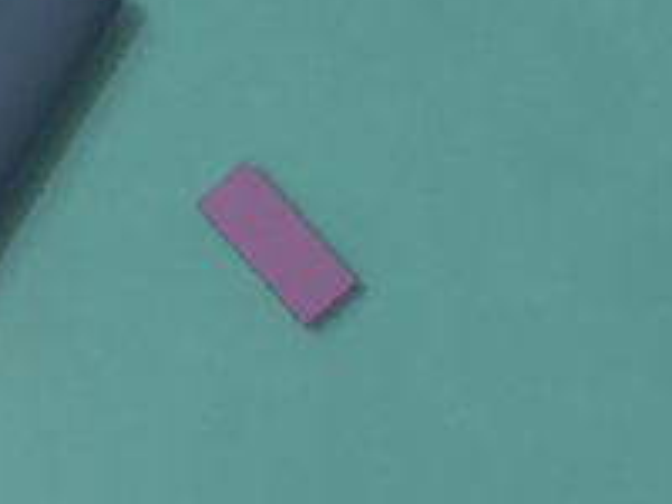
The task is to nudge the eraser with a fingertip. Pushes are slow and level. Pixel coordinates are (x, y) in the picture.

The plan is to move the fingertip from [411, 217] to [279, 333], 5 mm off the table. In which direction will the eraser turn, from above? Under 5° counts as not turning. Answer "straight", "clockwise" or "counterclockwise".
clockwise
